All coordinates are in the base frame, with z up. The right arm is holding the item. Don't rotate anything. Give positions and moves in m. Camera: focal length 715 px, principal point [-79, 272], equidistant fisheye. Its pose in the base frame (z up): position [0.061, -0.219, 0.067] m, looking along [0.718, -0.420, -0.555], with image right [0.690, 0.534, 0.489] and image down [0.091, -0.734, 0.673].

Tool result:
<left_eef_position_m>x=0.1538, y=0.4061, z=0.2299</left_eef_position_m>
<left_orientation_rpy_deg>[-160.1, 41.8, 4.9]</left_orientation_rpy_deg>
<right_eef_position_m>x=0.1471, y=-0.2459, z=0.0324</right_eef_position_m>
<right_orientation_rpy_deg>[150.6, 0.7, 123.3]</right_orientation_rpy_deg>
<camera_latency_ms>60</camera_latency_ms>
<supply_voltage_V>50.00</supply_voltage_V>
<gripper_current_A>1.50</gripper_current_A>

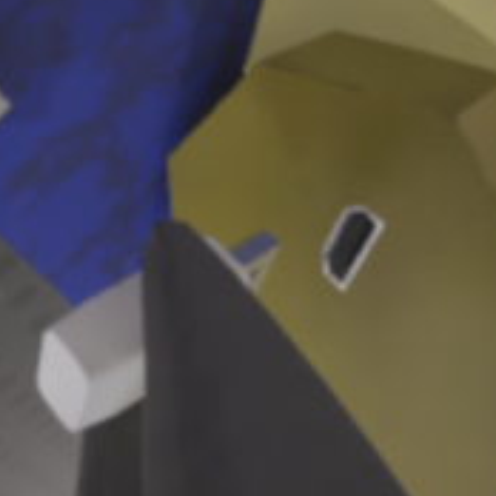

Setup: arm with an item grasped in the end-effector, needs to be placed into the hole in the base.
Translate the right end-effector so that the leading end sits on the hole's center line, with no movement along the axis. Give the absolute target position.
x=0.1474, y=-0.2463, z=0.0380

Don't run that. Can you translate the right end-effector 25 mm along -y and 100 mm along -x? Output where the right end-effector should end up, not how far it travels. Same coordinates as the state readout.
x=0.0471, y=-0.2709, z=0.0324
